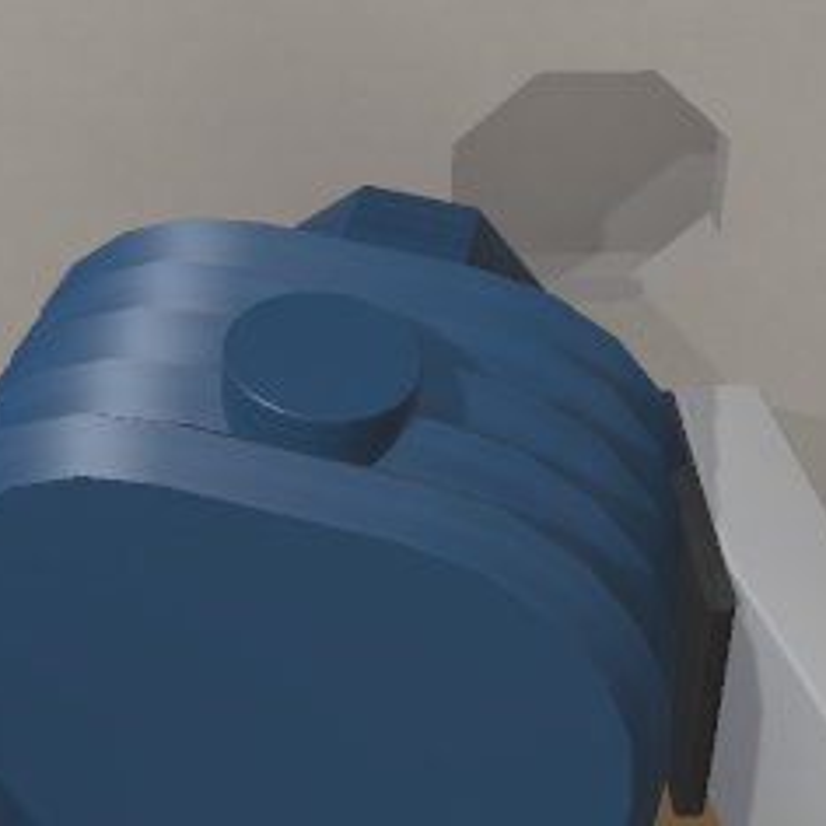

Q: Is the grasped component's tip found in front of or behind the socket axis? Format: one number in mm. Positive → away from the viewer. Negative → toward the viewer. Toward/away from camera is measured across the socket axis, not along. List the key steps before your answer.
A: Tip at [406, 307], socket at [588, 191]
Gap along the axis ≈ 11.2 mm
Pushed straight in, it lands at [398, 234]
Its miss has a component of 7.1 px away from the viewer
Scale that way ≈ 8.81 px/mm
Offset = 7.1 / 8.81 = 0.8 mm
So: +0.8
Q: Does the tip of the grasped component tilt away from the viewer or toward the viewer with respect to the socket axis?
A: Away
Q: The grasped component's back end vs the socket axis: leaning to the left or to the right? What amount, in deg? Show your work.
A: Tip at [406, 307]
50 mm back along its center line: [261, 764]
If it were straight, that would be at [462, 797]
The difference has a component of 189.7 px to the left
At about 15.77 px/mm, that's 189.7 / 15.77 = 12.0 mm
Its back end leans asin(12.0 / 50) = 14° that way, so its tip points to the right
So: Left, 14 degrees
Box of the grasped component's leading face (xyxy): [276, 188, 543, 418]
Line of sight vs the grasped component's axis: 37 degrees
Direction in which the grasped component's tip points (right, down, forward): [0.23, -0.41, 0.88]
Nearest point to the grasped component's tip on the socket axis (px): [609, 261]
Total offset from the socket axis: 18.3 mm
